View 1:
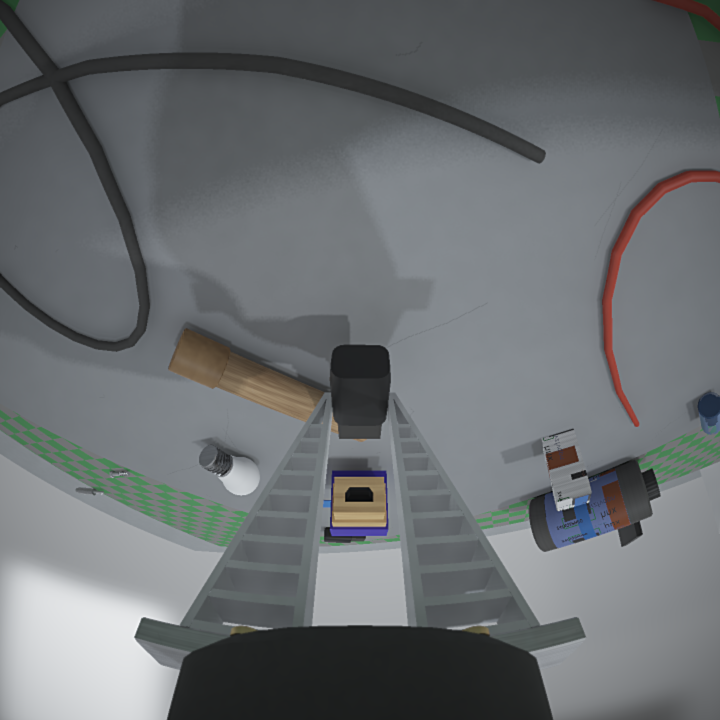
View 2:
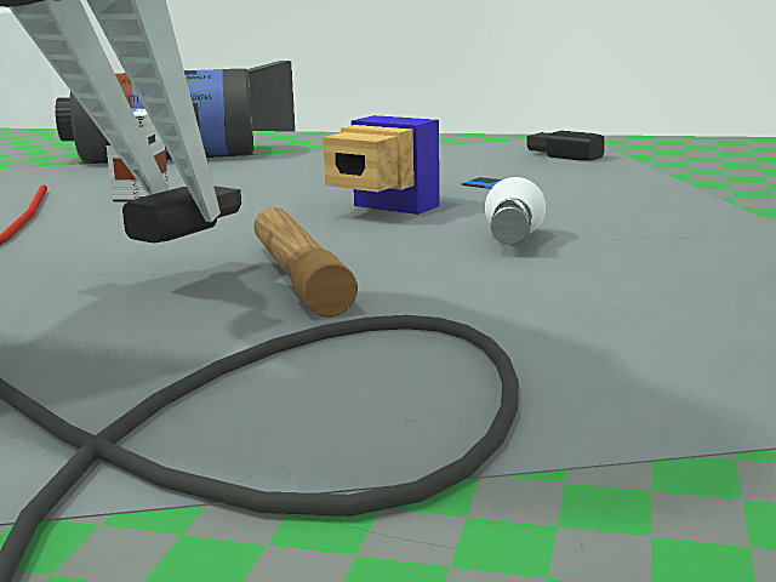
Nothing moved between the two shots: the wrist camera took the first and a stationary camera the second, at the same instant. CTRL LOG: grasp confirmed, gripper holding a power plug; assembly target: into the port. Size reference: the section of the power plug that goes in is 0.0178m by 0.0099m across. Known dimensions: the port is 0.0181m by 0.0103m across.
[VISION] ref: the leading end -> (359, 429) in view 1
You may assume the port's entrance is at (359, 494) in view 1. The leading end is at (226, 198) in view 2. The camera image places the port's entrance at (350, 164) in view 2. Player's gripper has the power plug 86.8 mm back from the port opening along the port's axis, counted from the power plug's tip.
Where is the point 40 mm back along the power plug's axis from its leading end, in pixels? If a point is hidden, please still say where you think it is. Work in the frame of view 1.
(360, 373)
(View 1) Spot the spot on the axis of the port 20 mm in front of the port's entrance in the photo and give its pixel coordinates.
(359, 483)
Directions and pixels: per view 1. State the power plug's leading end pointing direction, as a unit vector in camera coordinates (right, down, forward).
[-0.01, 0.64, 0.77]
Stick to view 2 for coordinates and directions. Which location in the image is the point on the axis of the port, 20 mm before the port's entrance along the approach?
(324, 171)
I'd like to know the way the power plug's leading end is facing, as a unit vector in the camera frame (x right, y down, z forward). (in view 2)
[0.57, -0.27, 0.78]
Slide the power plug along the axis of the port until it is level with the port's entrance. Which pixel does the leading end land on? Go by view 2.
(350, 164)
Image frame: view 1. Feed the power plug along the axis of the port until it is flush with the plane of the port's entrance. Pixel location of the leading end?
(359, 494)
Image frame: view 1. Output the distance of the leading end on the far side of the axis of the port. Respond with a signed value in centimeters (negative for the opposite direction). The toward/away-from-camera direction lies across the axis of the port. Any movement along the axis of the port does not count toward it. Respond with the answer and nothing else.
0.00
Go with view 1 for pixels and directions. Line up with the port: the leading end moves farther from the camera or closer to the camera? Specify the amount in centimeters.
0.00 cm
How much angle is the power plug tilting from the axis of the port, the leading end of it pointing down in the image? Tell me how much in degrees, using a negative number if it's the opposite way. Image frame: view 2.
0
